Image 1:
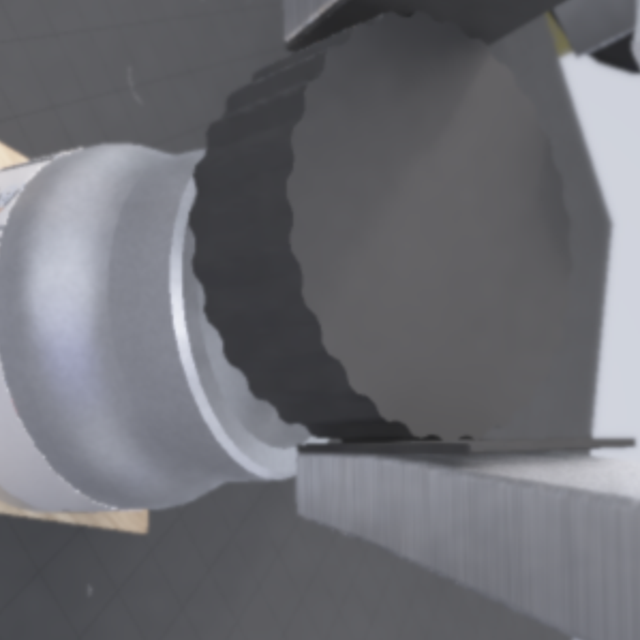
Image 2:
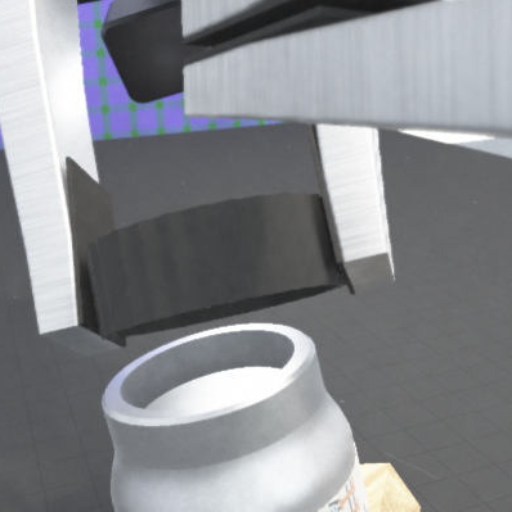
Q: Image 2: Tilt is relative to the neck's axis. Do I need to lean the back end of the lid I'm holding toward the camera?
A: Yes.
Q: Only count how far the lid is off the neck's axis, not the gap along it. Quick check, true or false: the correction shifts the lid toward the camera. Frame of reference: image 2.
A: False
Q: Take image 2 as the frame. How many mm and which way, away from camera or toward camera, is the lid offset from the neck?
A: 2.3 mm toward the camera.
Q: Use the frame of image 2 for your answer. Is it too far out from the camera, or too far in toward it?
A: Too far in toward the camera, 2.3 mm.
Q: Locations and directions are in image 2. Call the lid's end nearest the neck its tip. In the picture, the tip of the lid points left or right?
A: left
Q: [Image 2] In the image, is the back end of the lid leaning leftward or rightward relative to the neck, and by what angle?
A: Rightward, 3°
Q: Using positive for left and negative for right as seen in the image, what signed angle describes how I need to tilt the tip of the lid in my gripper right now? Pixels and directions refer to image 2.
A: -3°
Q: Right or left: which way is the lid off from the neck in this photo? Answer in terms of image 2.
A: It's off to the right.
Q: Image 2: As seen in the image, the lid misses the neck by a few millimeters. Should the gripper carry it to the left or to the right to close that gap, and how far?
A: To the left, 6.0 mm
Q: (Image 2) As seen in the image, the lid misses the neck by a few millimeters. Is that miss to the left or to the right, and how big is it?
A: To the right, 6.0 mm
